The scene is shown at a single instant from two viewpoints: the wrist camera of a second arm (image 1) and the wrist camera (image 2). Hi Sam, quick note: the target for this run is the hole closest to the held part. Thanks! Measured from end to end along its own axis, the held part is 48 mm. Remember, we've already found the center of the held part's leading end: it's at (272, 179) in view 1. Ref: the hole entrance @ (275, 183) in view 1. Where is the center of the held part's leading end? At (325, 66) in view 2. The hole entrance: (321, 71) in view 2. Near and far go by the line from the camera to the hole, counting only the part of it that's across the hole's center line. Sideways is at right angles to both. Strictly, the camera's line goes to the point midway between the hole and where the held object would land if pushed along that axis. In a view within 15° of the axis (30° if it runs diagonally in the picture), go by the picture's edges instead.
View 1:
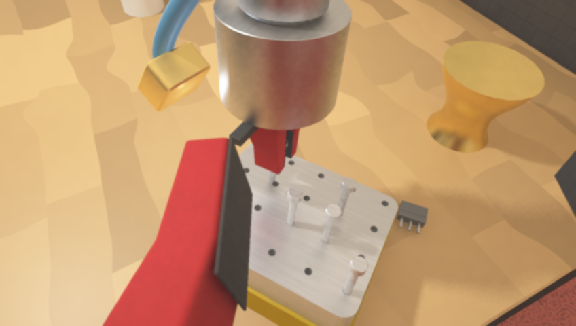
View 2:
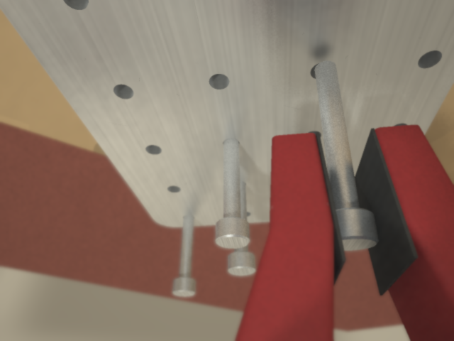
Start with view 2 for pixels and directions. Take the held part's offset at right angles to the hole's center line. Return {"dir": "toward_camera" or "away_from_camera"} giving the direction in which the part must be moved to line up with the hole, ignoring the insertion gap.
{"dir": "away_from_camera"}
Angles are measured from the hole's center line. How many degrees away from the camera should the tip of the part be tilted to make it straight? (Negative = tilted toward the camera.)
6°
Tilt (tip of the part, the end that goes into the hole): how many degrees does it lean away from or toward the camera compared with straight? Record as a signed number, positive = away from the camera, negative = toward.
-6°
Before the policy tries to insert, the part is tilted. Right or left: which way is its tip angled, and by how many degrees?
Right, 4 degrees
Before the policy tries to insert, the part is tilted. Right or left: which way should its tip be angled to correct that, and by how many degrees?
Left, 4 degrees
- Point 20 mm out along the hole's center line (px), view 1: (277, 167)
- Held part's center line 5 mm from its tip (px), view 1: (272, 176)
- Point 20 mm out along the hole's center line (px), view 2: (333, 124)
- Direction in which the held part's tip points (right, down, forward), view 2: [0.02, -0.89, 0.45]
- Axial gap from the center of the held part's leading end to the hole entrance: 3.0 mm
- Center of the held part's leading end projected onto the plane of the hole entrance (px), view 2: (323, 59)
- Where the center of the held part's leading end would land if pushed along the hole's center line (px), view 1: (271, 181)
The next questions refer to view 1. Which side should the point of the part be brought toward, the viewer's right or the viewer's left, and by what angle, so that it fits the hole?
The viewer's right, 5°
